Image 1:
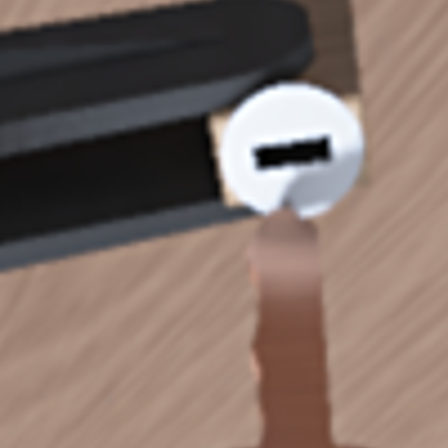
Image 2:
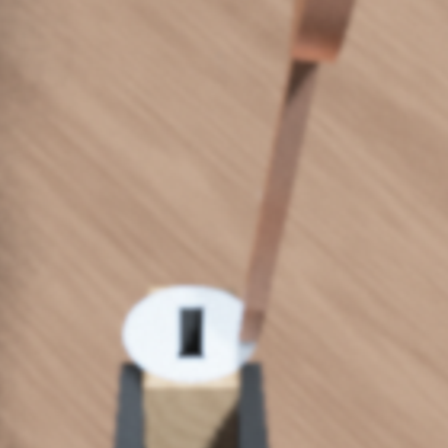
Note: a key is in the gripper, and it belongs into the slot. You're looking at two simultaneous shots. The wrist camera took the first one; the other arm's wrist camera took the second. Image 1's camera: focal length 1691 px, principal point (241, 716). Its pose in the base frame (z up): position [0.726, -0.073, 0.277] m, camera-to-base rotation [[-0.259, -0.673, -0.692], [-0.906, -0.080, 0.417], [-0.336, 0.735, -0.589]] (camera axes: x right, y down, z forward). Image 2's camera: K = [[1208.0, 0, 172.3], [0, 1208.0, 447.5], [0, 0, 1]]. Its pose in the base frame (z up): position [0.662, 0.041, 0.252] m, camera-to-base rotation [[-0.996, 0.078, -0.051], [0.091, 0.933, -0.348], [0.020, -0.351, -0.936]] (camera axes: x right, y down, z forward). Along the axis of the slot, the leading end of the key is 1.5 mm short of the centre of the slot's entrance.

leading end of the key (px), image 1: (280, 217)
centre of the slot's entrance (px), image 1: (292, 153)
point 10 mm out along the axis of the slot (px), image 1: (294, 209)
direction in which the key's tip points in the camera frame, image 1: [-0.01, -0.79, 0.61]
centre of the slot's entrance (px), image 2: (191, 332)
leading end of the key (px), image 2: (248, 334)
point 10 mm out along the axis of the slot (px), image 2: (191, 252)
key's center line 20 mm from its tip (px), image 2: (284, 158)
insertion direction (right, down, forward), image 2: [0.01, 0.65, 0.76]
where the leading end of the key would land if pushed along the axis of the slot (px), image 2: (247, 346)
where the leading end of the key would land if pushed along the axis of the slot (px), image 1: (280, 209)

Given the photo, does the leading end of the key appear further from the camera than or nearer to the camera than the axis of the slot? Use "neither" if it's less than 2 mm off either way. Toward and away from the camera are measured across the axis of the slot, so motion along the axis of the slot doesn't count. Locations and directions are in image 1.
further

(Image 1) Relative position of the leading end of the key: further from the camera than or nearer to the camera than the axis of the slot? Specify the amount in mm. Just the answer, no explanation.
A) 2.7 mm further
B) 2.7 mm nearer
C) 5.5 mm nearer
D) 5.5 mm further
D

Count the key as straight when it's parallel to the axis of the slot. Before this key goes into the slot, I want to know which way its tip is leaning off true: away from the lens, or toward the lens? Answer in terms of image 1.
Toward the lens

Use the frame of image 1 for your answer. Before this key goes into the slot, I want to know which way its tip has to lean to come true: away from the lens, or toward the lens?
Away from the lens

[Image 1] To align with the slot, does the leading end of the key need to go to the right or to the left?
right

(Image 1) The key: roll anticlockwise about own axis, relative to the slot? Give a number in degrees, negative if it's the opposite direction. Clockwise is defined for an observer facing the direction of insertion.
-6.5

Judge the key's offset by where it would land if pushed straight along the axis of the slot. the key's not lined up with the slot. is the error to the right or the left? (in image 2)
to the right

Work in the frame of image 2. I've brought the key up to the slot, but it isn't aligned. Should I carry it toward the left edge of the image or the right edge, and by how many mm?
The left edge, 5.4 mm
